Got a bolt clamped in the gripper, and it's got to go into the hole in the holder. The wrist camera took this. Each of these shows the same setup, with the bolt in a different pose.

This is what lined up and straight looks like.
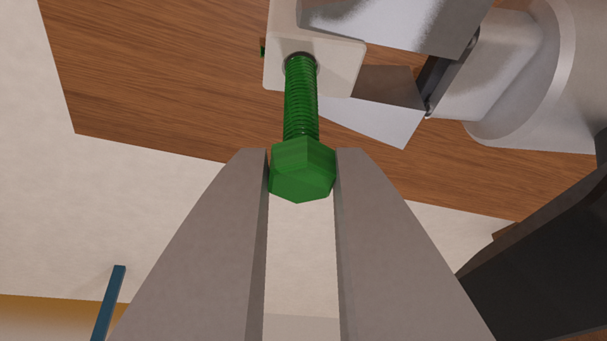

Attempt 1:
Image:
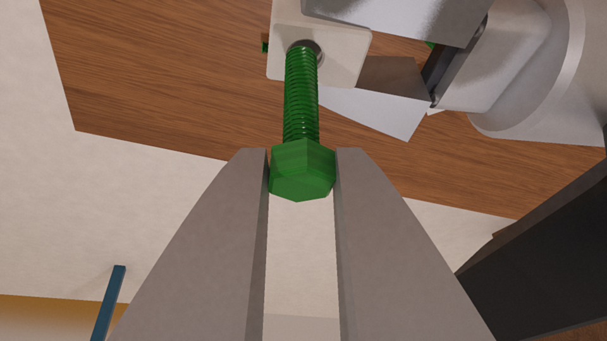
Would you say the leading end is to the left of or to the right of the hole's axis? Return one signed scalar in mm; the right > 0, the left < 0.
-1.6
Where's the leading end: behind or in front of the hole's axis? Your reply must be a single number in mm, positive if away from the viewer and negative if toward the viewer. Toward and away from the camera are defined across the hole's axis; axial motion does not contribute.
-0.8
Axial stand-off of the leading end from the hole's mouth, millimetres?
2.1 mm

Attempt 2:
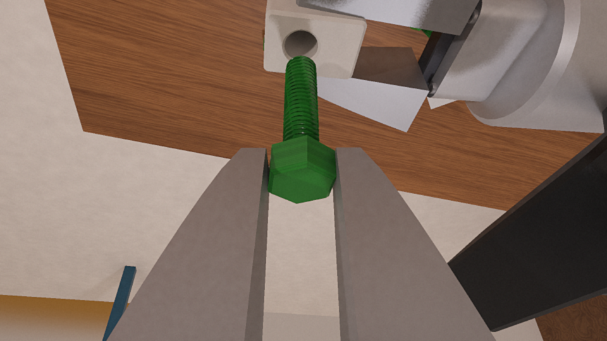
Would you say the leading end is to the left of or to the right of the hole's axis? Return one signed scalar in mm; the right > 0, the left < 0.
-0.2
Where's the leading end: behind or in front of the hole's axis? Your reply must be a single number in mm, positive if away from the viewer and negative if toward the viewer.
4.8
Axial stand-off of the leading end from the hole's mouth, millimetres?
6.2 mm

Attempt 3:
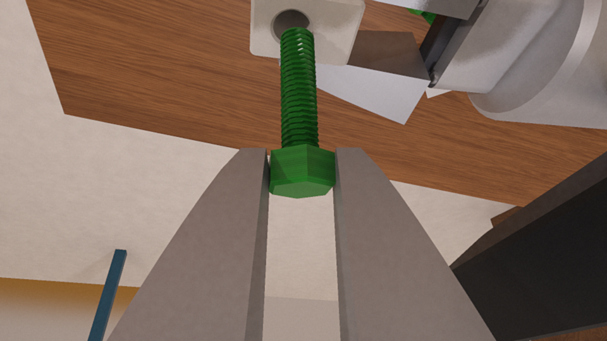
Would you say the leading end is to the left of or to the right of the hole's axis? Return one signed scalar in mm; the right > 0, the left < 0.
1.9
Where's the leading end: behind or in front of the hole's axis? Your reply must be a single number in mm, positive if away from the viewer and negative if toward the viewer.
2.4
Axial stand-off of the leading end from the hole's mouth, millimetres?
1.5 mm
